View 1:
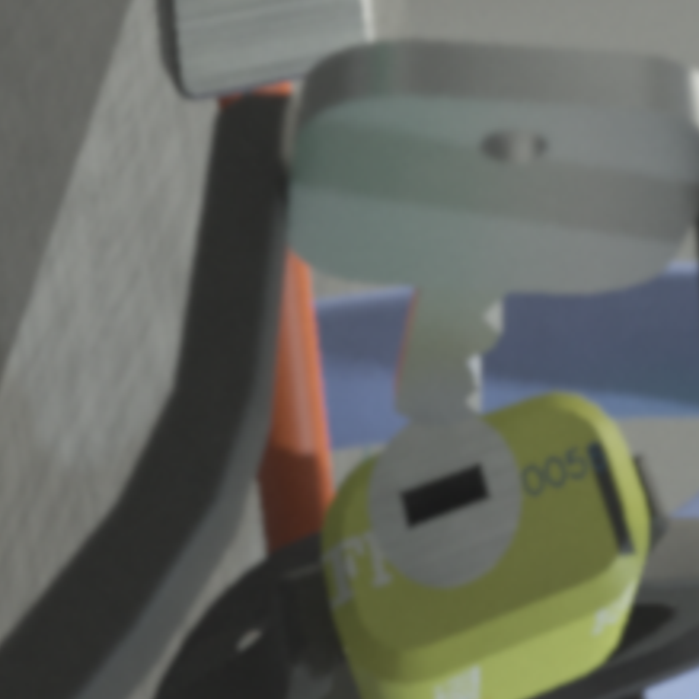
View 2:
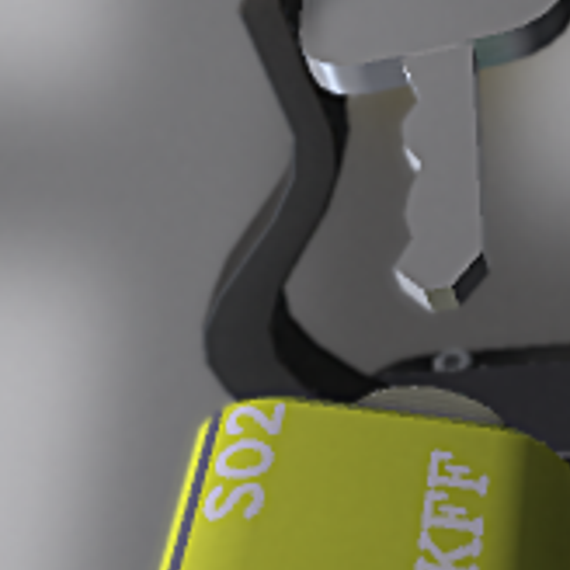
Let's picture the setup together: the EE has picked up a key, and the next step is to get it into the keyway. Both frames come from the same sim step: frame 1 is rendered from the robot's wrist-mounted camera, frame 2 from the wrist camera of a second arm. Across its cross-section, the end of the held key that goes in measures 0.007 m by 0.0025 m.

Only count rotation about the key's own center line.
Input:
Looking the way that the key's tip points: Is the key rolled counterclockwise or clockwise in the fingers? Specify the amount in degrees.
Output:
0.0°
